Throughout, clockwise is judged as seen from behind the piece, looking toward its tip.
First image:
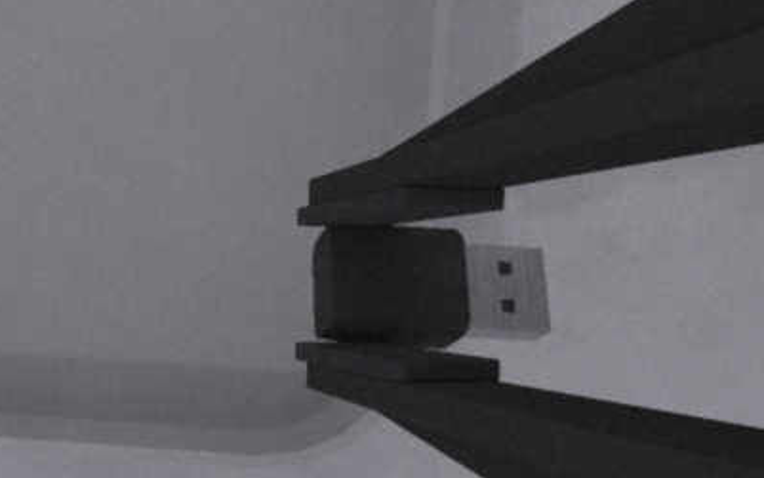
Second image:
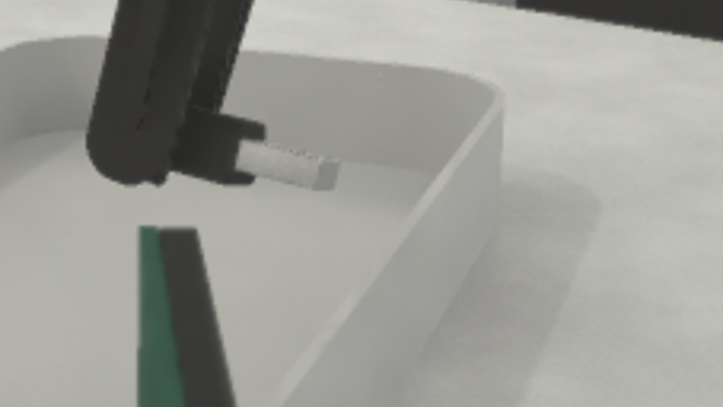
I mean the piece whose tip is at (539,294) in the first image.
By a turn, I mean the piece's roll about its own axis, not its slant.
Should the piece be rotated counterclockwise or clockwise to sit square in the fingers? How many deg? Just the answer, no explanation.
Clockwise, 19.4°
